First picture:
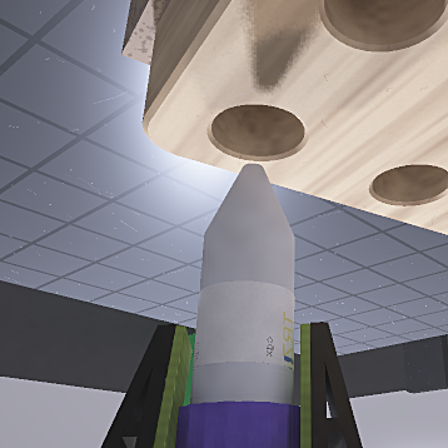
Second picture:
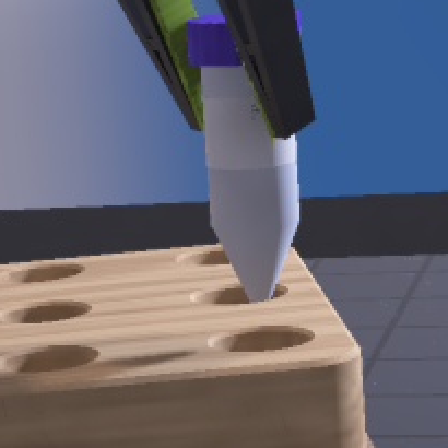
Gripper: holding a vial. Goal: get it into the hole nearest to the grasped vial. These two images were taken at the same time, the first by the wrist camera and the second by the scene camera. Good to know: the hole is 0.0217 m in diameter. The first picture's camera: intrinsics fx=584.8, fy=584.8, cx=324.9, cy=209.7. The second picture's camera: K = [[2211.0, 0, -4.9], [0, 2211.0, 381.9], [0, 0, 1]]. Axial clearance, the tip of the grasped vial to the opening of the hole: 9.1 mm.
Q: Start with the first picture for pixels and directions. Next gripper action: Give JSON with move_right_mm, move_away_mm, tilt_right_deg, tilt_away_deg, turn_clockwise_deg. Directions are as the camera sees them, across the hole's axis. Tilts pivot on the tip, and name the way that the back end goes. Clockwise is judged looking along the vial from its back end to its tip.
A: {"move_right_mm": 0.9, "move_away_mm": 0.1, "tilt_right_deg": 0, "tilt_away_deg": 0, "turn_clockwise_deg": 0}
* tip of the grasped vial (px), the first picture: (253, 168)
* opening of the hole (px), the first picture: (258, 135)
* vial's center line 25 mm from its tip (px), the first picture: (248, 273)
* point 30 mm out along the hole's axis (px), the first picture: (253, 254)
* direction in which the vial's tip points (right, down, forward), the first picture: [-0.01, -0.90, 0.44]
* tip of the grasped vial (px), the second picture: (260, 298)
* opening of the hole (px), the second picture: (261, 338)
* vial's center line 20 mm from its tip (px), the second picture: (254, 208)
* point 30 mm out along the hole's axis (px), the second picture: (251, 203)
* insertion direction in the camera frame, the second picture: [0.10, 0.96, 0.25]
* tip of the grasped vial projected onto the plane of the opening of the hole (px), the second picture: (262, 339)
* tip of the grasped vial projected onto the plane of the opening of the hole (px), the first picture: (254, 134)

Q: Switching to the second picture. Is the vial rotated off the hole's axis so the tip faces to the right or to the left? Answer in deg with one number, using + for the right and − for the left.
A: 0
